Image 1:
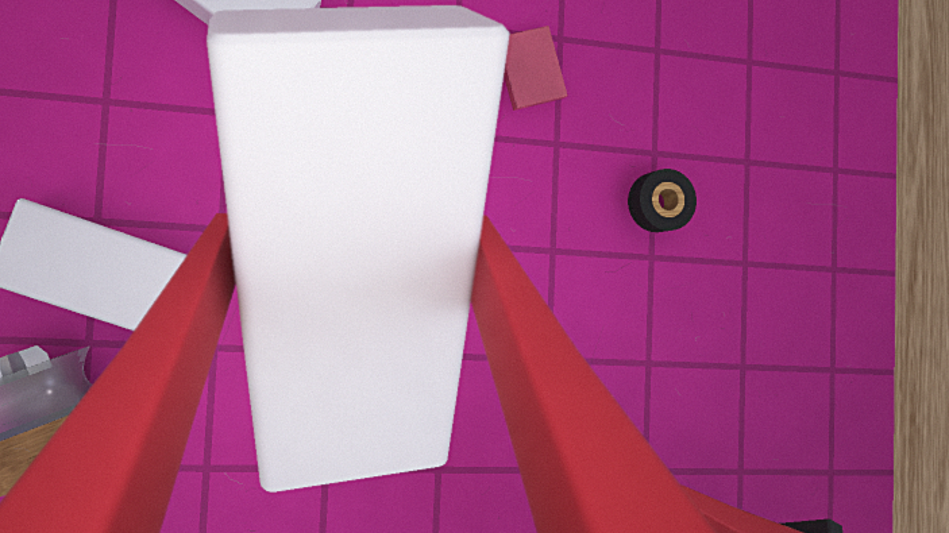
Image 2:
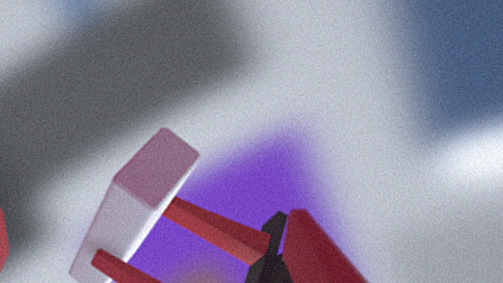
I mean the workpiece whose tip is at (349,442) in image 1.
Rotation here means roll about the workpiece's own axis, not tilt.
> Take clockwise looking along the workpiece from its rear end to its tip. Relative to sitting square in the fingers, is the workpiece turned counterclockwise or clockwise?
Counterclockwise
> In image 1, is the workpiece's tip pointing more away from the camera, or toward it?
Away
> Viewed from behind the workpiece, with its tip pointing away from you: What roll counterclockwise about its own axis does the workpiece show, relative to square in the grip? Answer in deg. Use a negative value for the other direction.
11
